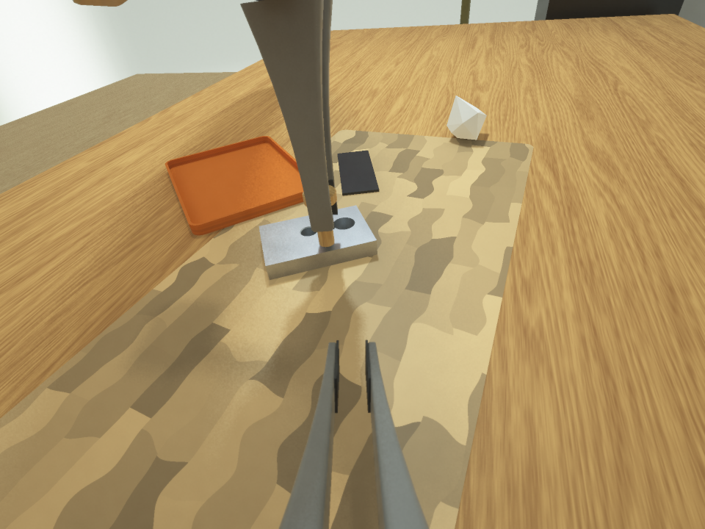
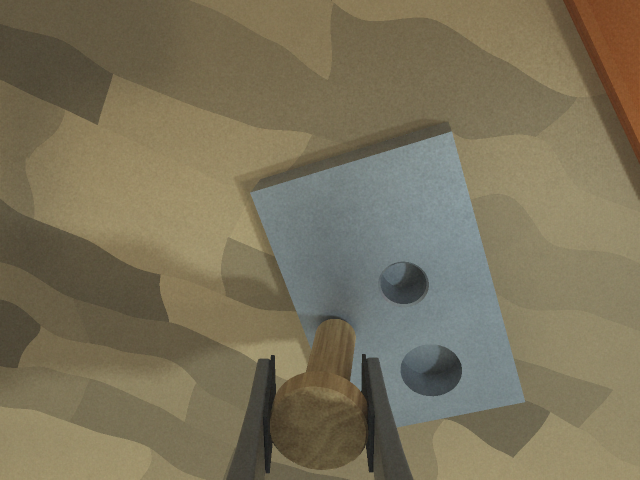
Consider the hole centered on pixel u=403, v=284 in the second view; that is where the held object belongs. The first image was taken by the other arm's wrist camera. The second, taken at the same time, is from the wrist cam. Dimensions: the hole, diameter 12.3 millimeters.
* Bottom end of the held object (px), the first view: [326, 242]

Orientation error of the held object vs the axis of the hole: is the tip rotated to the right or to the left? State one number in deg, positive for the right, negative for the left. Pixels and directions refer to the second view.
0.0
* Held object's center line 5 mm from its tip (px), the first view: [326, 236]
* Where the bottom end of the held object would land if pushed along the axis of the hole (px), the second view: [336, 333]
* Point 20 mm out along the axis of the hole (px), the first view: [304, 208]
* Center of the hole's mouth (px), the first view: [308, 231]
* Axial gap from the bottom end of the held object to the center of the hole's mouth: 2 mm

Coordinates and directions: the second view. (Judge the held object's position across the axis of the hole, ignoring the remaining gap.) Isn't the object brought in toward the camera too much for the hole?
No

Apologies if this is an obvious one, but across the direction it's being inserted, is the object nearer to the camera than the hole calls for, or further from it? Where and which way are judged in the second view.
further
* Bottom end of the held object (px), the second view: [335, 336]
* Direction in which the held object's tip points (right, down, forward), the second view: [0.12, -0.36, 0.92]

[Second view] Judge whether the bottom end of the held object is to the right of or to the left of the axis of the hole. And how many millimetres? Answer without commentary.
17 mm left

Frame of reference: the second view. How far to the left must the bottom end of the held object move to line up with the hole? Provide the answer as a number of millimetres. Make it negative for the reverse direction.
-17
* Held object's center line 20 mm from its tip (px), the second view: [327, 377]
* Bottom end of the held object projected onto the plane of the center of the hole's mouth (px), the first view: [327, 244]
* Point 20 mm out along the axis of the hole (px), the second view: [403, 320]

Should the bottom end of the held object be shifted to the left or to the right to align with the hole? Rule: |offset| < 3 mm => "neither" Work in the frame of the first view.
Left
